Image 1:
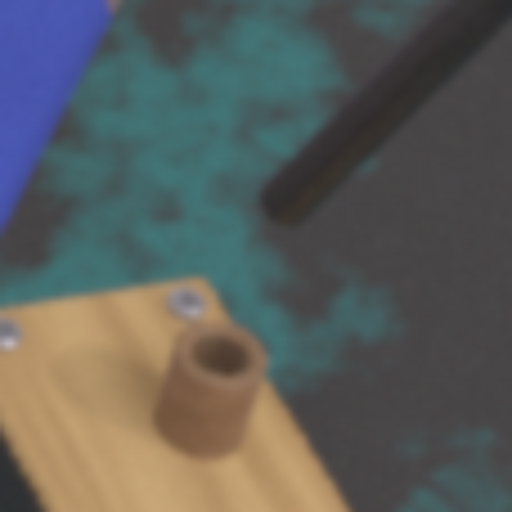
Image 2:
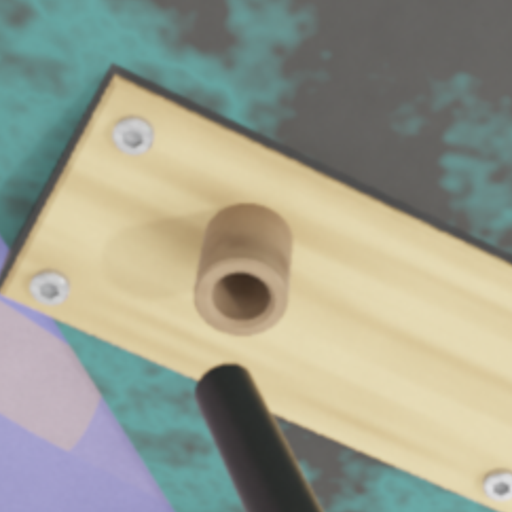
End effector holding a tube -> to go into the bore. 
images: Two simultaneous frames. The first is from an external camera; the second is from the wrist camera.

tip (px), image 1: x=282, y=204
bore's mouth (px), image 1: x=221, y=351
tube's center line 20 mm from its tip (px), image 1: x=372, y=116
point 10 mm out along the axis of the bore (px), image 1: x=238, y=293
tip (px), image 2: x=224, y=388
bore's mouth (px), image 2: x=240, y=299
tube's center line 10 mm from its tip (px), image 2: x=250, y=443
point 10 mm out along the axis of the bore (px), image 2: x=233, y=349
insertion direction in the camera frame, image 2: [0.01, -0.46, 0.89]
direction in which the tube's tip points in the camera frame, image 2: [-0.35, -0.38, 0.85]
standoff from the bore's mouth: 2.2 cm
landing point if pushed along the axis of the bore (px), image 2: x=240, y=270
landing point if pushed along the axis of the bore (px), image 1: x=241, y=336
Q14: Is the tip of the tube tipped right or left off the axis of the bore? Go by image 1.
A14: left
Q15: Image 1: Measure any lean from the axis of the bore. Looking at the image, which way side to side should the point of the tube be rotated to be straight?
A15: Right
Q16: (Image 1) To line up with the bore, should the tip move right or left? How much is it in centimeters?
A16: 0.2 cm left
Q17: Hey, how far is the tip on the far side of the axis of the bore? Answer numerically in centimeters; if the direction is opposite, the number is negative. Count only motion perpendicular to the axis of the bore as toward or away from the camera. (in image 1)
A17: 0.4
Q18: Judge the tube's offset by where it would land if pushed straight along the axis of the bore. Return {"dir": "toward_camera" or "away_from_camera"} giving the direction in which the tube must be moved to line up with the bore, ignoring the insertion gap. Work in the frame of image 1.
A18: {"dir": "toward_camera"}
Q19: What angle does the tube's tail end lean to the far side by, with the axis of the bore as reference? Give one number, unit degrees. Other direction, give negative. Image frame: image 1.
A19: -6
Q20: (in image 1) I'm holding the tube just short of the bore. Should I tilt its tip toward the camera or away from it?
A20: Toward the camera.
